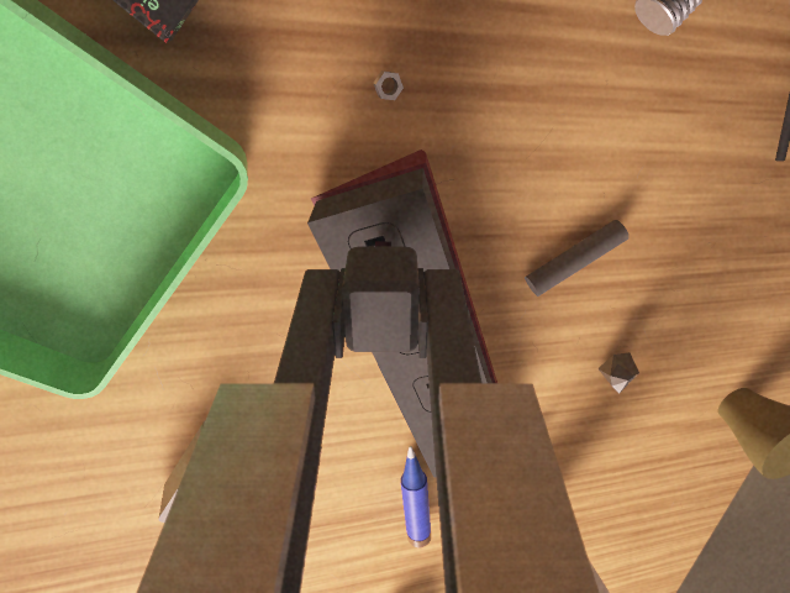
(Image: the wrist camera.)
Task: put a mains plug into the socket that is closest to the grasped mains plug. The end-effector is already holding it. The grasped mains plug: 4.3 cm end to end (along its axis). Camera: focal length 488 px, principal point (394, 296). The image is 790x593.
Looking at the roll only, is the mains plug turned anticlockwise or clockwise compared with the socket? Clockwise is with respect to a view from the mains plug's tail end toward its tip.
clockwise
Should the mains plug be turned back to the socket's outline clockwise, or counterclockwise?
counterclockwise
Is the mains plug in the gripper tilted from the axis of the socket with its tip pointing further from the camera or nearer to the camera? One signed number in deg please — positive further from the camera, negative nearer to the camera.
+2
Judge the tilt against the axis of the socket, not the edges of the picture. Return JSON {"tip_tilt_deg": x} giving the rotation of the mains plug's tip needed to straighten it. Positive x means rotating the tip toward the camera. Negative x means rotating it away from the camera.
{"tip_tilt_deg": 2}
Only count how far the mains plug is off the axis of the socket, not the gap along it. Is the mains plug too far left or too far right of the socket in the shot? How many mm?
Right, 1 mm
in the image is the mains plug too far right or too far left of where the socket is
too far right
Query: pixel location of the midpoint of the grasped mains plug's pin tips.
(383, 256)
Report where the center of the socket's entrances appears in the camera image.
(380, 254)
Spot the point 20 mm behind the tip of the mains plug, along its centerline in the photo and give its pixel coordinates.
(382, 284)
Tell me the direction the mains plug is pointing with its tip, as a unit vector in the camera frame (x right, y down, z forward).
[0.00, -0.58, 0.82]
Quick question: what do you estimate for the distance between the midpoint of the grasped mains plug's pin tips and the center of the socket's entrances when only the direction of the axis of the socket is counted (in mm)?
2
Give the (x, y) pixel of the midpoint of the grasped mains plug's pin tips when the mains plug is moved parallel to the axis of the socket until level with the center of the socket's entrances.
(383, 253)
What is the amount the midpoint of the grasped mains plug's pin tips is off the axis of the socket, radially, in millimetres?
1
